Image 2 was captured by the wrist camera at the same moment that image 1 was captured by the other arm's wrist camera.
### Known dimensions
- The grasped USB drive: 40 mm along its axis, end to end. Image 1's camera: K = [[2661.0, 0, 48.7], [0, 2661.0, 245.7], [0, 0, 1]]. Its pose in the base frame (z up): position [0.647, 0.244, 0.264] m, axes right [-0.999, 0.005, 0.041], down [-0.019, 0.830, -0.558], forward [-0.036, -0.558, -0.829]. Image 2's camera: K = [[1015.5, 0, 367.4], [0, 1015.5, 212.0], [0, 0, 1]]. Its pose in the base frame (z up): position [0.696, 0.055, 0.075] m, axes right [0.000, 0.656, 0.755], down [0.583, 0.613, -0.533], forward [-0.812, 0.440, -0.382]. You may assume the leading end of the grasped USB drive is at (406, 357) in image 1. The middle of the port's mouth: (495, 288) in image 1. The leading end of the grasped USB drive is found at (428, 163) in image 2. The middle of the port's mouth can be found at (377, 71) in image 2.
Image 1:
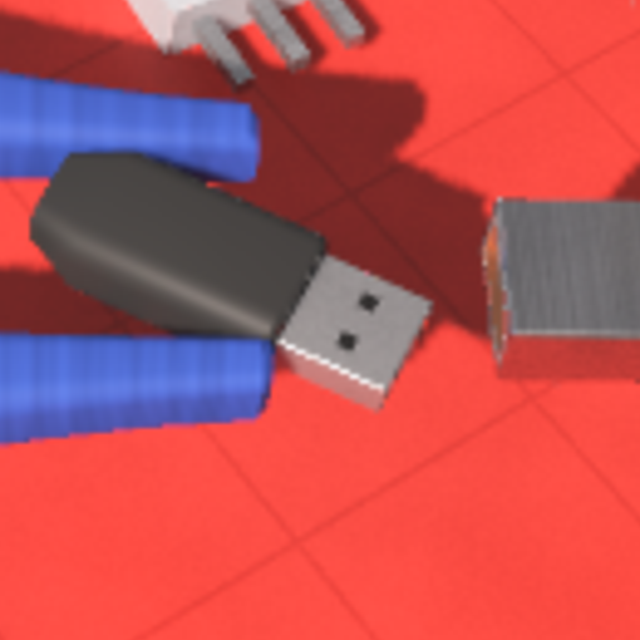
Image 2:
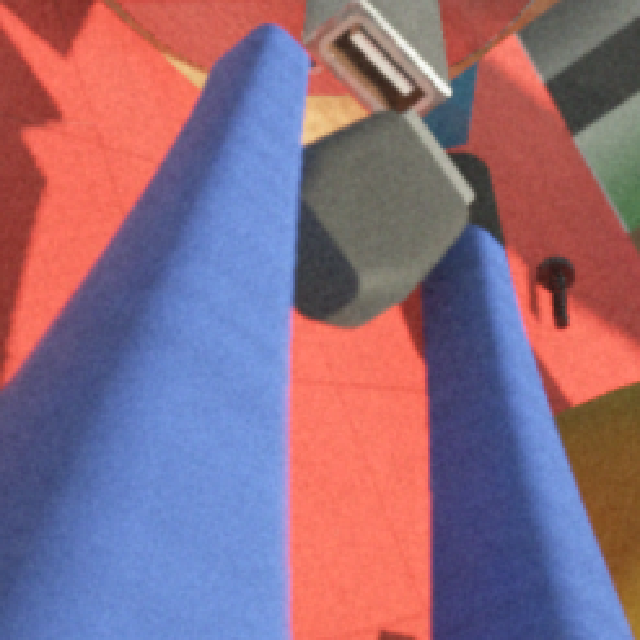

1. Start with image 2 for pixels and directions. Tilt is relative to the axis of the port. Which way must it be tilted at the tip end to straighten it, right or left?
left
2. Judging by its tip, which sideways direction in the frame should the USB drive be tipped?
Left
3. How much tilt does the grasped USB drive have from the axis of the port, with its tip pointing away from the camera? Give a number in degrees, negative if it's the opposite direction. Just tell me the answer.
23
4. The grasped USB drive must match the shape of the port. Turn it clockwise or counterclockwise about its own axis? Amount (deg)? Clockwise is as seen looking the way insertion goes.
0°
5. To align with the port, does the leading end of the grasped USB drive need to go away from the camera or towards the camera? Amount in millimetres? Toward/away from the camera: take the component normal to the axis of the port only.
6.7 mm towards
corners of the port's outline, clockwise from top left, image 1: (493, 223), (506, 327), (496, 354), (484, 251)
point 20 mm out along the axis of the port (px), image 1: (298, 284)
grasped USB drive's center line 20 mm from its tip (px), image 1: (225, 275)
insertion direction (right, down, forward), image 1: [1.00, 0.02, 0.04]
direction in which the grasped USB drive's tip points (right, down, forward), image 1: [0.89, 0.41, -0.22]
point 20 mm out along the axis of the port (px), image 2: (378, 165)
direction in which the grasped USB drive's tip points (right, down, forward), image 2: [0.29, -0.22, 0.93]
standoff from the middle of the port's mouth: 9.7 mm
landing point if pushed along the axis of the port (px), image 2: (425, 118)
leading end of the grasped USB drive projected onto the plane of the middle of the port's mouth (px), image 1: (504, 359)
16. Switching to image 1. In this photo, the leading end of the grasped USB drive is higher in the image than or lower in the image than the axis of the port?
lower
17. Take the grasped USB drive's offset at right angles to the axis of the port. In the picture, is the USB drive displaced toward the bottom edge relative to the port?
Yes
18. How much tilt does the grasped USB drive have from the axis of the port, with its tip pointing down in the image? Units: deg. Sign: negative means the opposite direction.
24
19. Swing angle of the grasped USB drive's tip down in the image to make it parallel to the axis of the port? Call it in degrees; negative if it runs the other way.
-24
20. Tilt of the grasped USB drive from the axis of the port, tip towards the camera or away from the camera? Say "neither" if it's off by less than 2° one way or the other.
towards
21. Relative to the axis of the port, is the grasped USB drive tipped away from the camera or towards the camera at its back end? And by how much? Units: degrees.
15° away
